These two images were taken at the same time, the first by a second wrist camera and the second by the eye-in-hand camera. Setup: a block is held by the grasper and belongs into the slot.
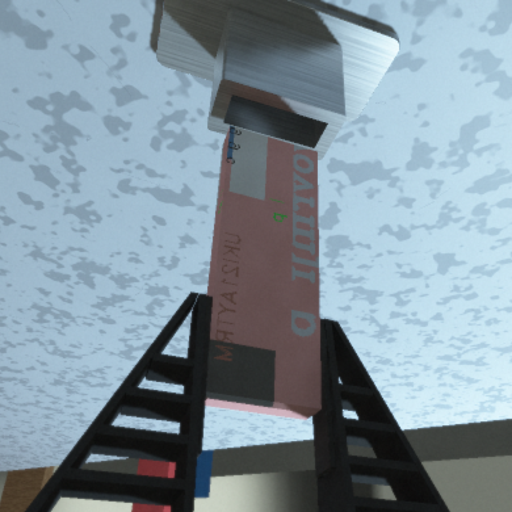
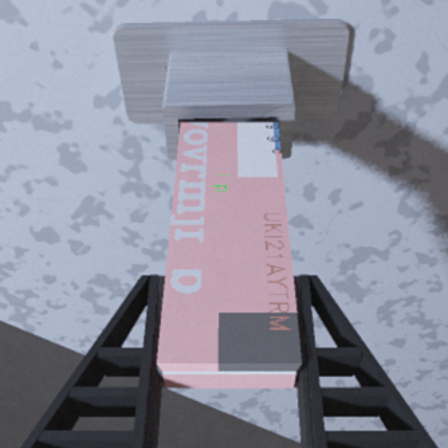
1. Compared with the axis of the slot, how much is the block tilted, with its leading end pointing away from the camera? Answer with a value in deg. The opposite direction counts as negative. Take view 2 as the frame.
0

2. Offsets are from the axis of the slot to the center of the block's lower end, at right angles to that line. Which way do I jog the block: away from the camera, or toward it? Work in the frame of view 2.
away
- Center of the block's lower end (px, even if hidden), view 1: (270, 146)
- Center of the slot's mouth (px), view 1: (275, 123)
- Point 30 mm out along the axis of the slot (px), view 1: (272, 214)
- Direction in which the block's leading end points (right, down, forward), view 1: [0.04, -0.88, 0.47]
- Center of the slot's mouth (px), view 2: (229, 133)
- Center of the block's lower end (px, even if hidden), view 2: (229, 133)
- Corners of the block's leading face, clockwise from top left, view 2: (184, 124), (273, 124), (272, 142), (185, 142)
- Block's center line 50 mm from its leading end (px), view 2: (229, 284)
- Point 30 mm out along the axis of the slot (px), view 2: (228, 210)
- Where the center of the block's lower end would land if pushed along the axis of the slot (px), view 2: (229, 121)
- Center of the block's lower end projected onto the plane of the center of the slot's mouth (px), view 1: (270, 132)

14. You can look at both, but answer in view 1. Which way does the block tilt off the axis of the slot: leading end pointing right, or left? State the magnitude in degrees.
0 deg
